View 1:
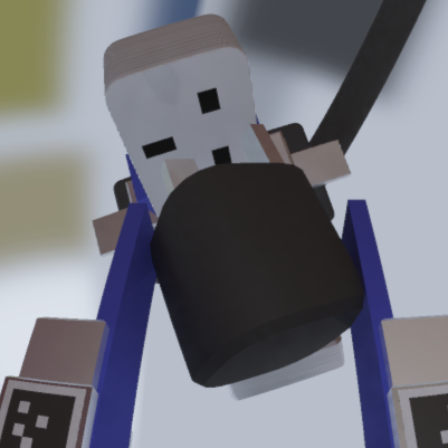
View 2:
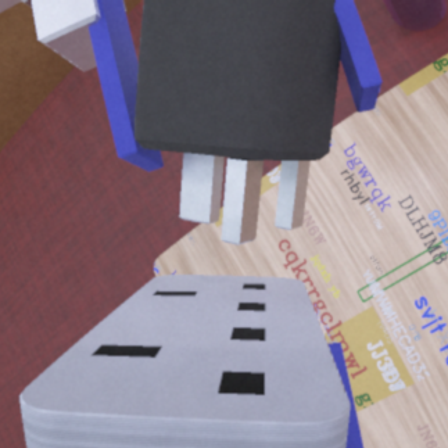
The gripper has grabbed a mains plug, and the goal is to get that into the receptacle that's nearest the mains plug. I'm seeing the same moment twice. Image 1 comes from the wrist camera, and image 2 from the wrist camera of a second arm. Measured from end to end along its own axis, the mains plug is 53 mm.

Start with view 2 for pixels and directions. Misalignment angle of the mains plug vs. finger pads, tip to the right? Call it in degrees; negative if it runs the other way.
-22

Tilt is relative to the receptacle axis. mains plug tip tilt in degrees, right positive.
-3

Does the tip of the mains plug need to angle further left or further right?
Further right

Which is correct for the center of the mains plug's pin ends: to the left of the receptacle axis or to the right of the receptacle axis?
Right

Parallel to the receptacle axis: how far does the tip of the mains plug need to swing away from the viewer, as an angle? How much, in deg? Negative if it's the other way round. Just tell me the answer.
-7

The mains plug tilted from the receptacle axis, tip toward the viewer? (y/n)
No

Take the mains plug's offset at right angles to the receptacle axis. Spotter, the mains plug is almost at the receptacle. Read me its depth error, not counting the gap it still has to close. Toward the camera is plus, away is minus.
-3 mm

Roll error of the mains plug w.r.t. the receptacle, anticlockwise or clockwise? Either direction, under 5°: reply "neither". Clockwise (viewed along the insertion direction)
Clockwise
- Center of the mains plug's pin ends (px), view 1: [203, 162]
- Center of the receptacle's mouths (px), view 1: [184, 140]
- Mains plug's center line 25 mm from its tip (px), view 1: [237, 242]
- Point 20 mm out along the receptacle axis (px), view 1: [198, 189]
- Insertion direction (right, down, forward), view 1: [-0.31, -0.77, 0.56]
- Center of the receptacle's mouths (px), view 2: [209, 294]
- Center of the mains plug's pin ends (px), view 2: [227, 226]
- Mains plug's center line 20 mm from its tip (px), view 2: [235, 135]
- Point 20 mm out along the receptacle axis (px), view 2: [210, 201]
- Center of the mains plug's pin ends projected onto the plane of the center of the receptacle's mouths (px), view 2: [226, 291]
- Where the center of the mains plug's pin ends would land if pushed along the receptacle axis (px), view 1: [193, 127]
